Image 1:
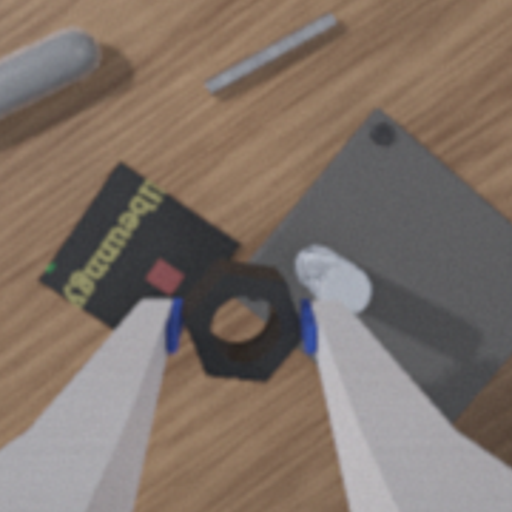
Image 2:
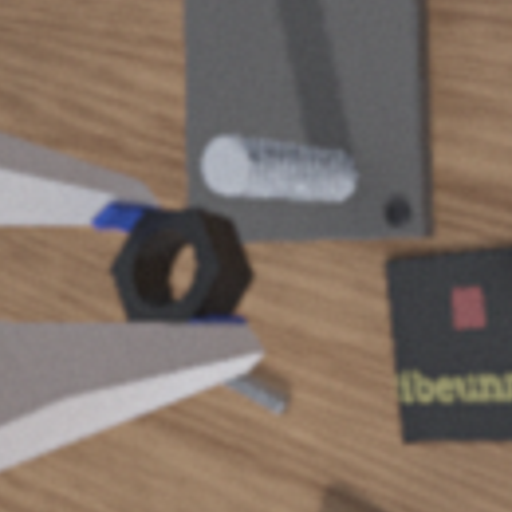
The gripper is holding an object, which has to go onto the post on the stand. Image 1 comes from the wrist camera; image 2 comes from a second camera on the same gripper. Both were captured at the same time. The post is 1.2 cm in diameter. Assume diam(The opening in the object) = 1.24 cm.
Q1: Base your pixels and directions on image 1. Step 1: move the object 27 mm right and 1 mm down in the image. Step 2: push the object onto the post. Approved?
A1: No. Swing the object's back end 5° left and 8° up in the image, pivoting on its leading end. Then make that move, and slide it straight on.
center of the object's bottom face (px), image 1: (237, 310)
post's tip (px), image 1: (346, 291)
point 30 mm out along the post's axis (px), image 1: (380, 318)
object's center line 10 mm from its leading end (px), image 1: (245, 329)
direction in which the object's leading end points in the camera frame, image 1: [-0.16, -0.23, 0.96]
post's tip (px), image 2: (224, 164)
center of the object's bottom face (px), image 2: (201, 276)
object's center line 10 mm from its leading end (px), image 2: (163, 268)
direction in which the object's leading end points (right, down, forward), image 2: [0.47, 0.19, 0.86]
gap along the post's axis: 27 mm
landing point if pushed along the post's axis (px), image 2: (293, 271)
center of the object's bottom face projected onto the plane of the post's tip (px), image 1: (230, 286)

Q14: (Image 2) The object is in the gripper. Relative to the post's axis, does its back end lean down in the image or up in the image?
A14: up

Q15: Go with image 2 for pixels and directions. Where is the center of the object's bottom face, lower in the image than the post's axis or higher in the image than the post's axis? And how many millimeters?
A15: 20 mm lower
